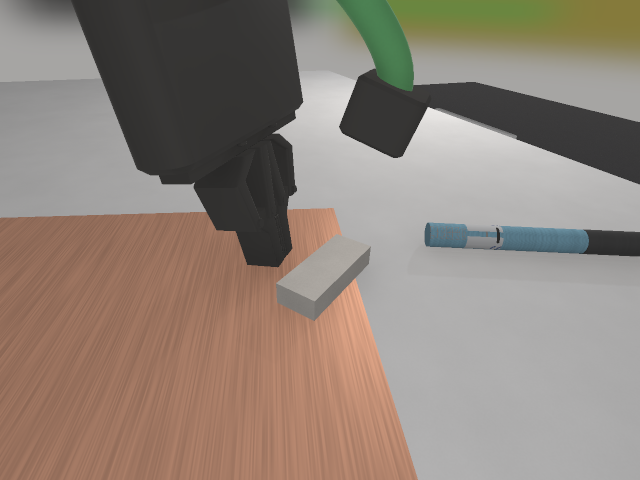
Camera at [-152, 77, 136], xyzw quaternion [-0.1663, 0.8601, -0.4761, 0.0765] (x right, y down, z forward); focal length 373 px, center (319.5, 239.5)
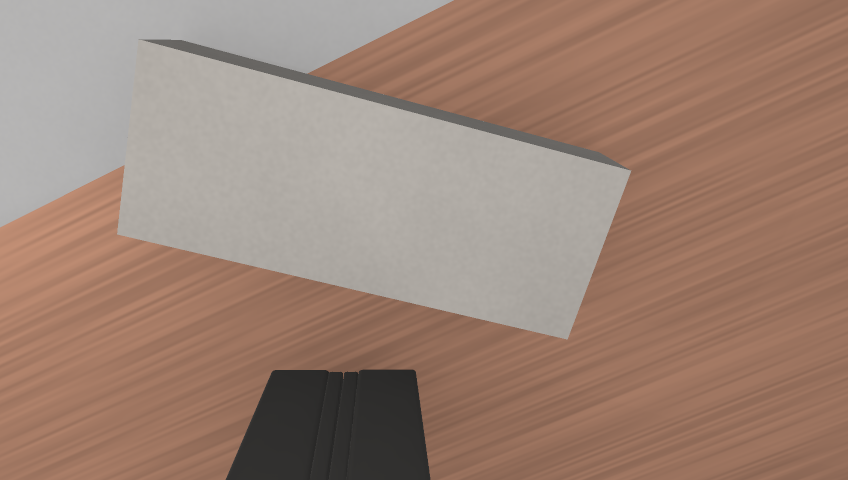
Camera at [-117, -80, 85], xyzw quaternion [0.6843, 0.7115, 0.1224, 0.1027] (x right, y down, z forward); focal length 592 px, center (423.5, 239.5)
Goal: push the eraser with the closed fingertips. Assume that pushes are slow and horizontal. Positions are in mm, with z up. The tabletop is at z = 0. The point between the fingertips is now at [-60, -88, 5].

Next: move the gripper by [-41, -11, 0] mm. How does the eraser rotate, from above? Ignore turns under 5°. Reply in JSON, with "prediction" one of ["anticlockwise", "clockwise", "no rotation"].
{"prediction": "clockwise"}
